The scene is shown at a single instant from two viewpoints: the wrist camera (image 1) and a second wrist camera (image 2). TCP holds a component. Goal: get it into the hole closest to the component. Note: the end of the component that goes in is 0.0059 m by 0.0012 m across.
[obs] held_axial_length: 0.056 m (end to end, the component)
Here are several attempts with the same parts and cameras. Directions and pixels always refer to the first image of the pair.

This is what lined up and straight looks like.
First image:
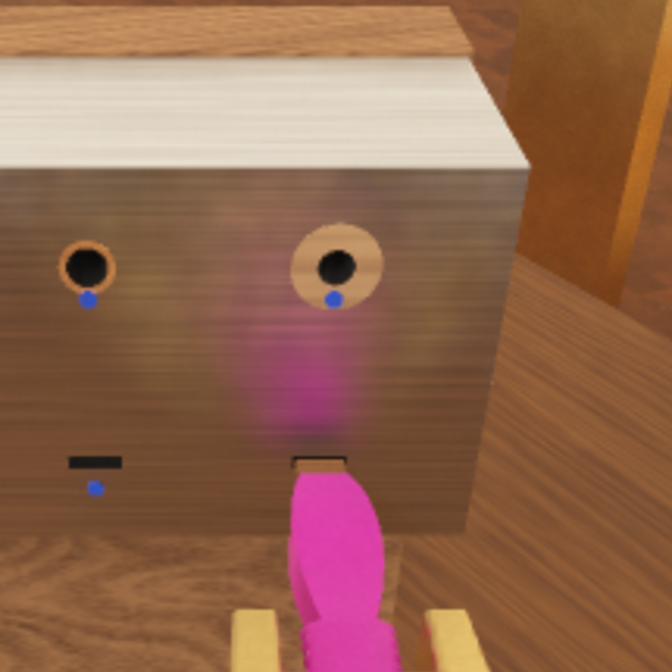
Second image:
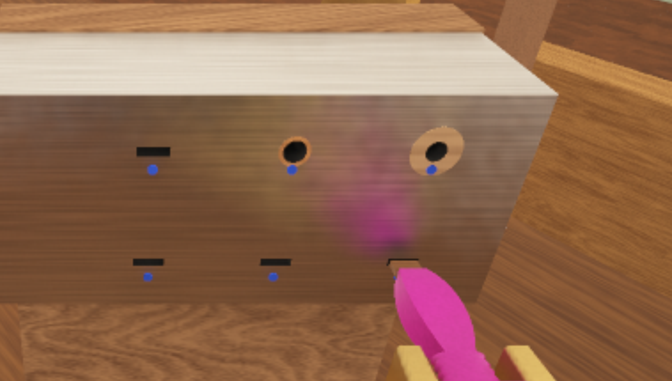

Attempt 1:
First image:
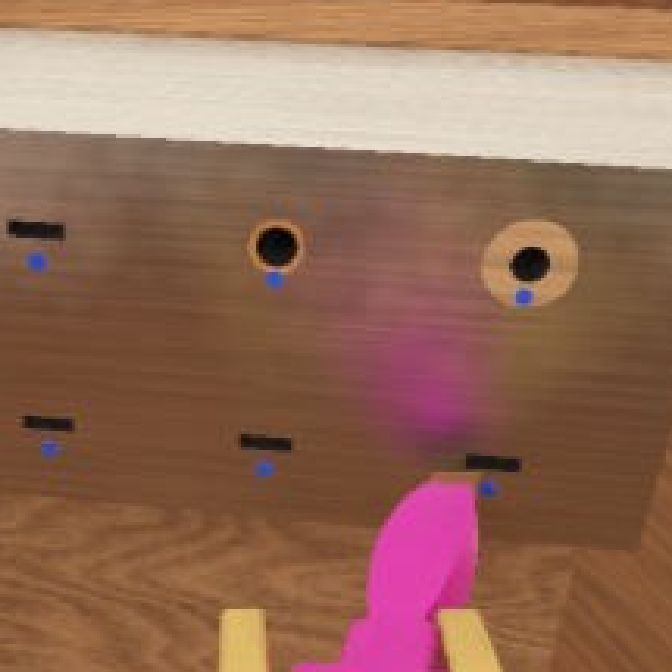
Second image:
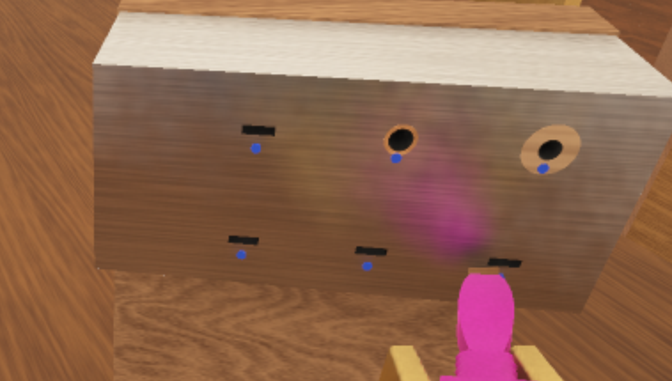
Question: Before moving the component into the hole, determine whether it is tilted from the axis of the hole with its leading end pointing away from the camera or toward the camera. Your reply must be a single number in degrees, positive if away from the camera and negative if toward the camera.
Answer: 2.4

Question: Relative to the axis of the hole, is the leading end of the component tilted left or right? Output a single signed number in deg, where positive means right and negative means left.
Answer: 11.4

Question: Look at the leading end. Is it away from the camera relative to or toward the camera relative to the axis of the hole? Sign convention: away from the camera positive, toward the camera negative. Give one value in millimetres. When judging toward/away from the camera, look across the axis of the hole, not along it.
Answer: 1

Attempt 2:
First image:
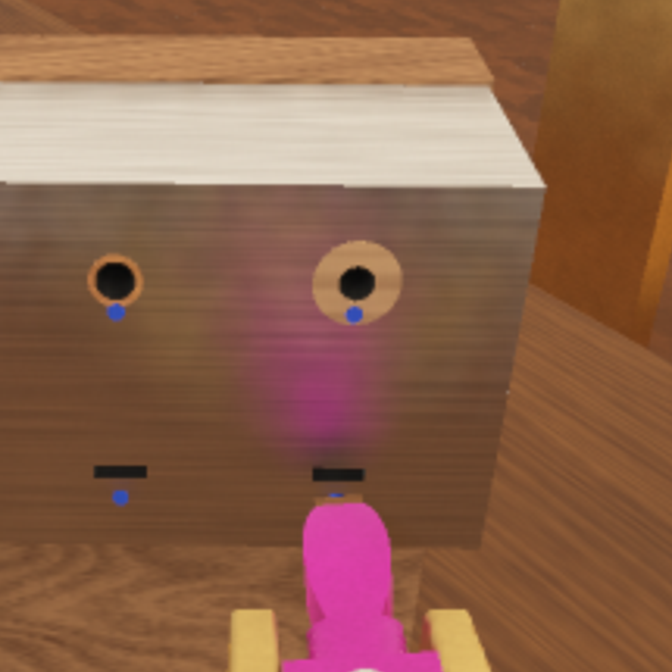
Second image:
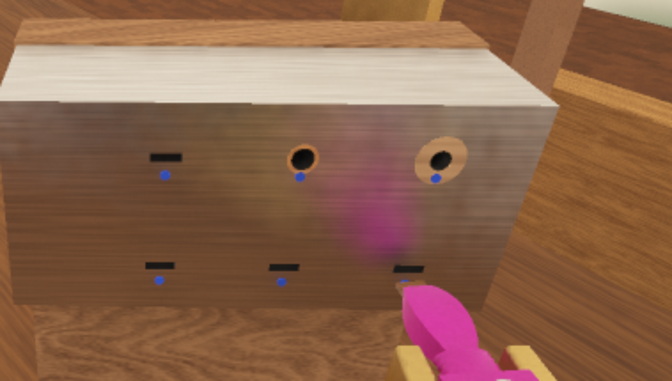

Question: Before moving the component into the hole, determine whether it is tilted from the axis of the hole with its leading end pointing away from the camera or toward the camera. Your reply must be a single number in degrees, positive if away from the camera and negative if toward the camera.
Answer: 8.2

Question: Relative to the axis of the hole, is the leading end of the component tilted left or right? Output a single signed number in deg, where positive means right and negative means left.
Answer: 0.5

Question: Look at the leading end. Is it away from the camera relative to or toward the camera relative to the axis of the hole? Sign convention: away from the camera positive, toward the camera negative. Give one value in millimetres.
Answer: 2

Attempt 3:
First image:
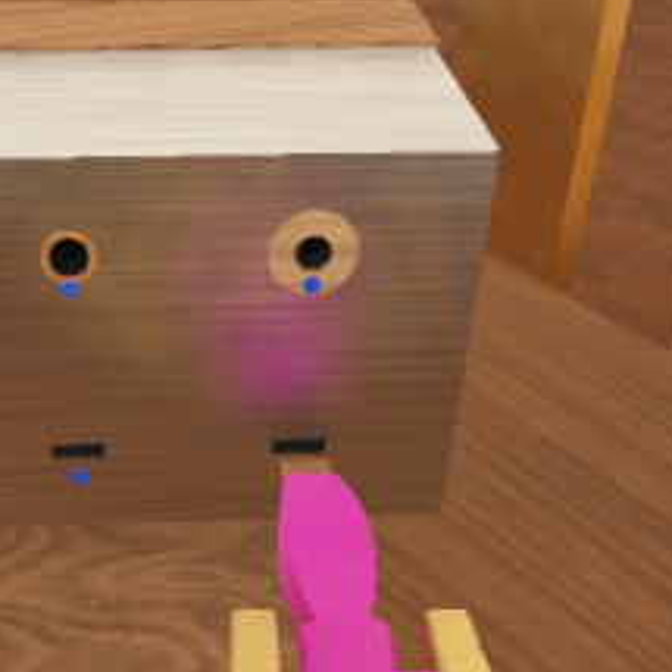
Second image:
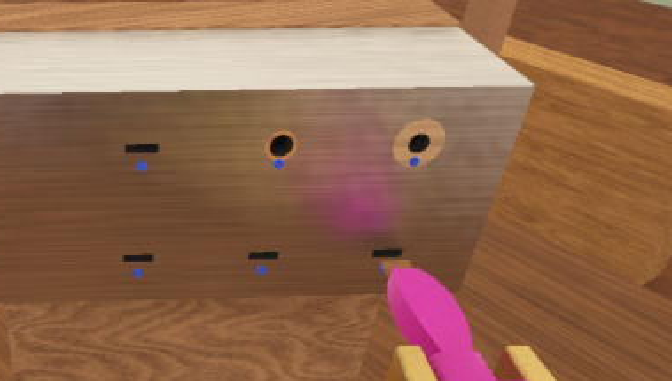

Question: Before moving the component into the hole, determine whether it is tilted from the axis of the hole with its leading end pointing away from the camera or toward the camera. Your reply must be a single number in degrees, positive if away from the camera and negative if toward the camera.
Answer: 0.2

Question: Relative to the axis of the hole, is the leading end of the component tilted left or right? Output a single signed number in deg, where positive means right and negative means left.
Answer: 0.0

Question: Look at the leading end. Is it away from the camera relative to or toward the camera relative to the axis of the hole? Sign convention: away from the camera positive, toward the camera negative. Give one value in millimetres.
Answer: 0

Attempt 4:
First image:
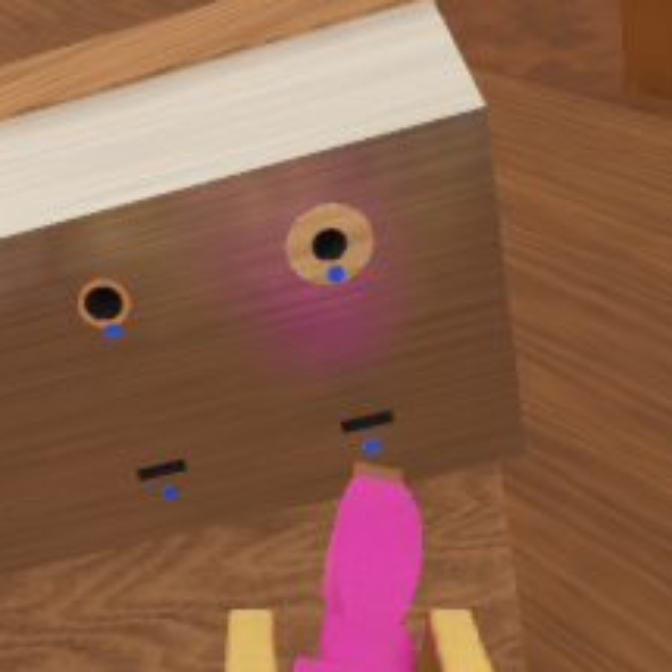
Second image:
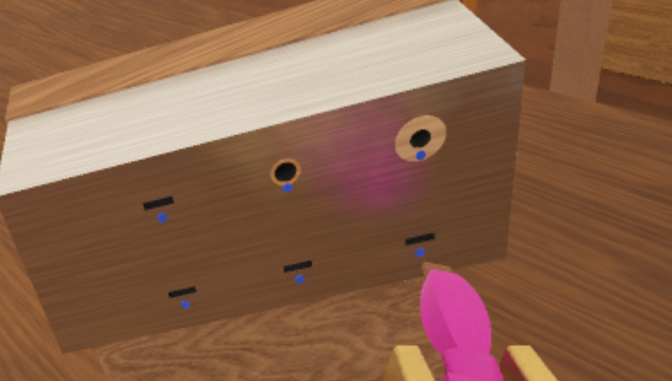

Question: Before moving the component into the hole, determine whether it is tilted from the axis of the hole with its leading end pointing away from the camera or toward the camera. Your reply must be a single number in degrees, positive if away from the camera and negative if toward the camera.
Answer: 6.2

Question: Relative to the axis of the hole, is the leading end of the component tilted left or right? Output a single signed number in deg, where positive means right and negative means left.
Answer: 8.3

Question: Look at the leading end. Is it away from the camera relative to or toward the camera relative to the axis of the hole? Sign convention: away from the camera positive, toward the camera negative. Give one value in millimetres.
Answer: 0

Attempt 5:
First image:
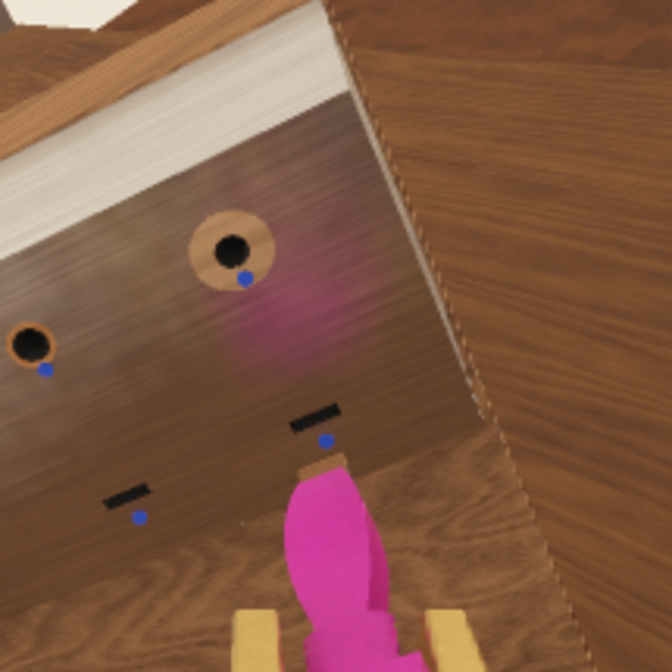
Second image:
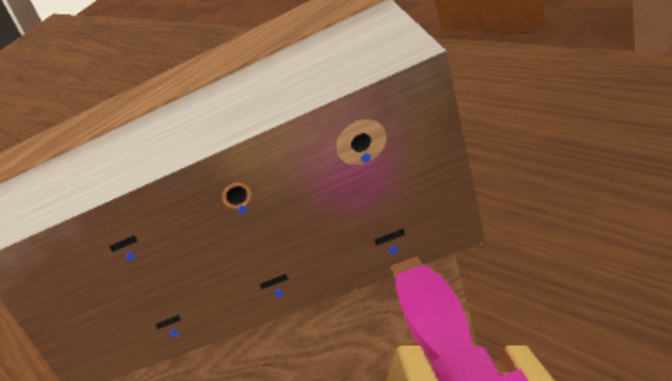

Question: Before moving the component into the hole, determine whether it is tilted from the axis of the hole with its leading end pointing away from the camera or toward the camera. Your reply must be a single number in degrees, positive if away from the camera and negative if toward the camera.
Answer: 0.2

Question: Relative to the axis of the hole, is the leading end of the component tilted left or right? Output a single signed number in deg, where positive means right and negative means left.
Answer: 0.2

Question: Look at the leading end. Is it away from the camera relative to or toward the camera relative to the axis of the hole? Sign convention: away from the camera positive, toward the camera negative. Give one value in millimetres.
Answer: 0
